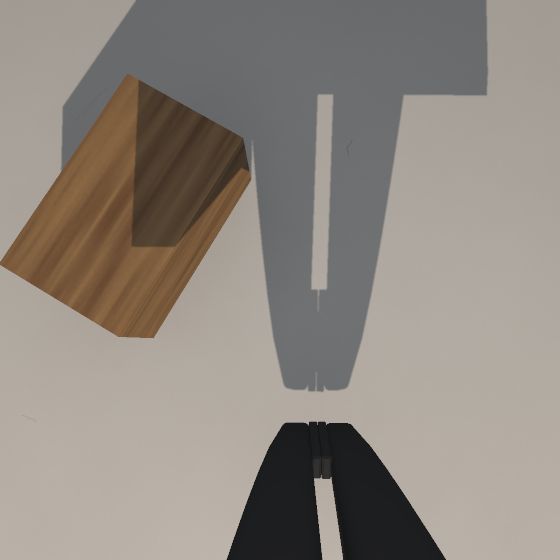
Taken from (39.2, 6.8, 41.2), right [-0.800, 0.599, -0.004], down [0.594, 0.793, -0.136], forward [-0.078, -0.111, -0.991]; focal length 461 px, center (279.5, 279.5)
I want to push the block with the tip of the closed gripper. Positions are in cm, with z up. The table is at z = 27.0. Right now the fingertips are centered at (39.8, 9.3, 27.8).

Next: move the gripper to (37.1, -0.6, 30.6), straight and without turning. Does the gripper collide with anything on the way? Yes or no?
Yes

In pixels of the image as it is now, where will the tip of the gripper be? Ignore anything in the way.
(168, 53)
